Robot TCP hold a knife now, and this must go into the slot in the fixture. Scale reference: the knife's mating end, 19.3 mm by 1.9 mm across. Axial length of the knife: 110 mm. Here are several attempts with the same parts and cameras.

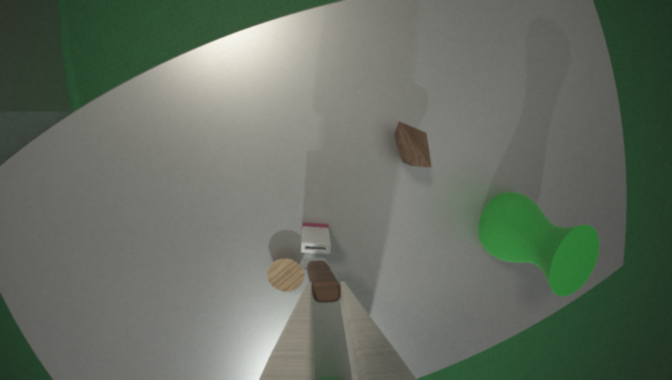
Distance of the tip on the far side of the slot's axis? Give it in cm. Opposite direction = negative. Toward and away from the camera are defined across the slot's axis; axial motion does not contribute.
-0.23
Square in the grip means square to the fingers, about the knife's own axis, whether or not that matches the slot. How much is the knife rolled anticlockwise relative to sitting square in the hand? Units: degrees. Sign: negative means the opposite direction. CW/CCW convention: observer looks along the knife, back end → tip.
0
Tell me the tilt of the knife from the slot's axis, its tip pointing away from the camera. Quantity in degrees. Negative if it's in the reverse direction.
+17
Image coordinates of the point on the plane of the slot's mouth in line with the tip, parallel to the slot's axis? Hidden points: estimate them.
[312, 246]
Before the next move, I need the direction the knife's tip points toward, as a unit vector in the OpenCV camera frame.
[-0.14, 0.04, 0.99]

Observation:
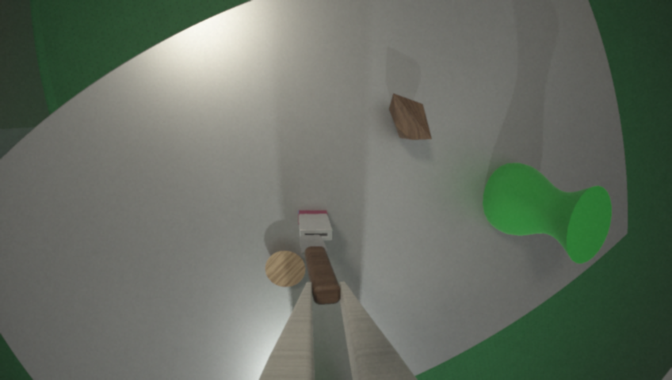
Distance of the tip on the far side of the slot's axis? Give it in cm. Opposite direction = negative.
-0.19
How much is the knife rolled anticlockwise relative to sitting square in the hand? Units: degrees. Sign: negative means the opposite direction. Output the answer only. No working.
0
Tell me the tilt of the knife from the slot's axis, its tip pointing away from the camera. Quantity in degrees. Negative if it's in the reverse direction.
+5
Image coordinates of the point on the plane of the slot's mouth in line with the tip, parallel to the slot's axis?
[309, 234]
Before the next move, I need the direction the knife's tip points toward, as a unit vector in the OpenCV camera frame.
[-0.16, -0.17, 0.97]
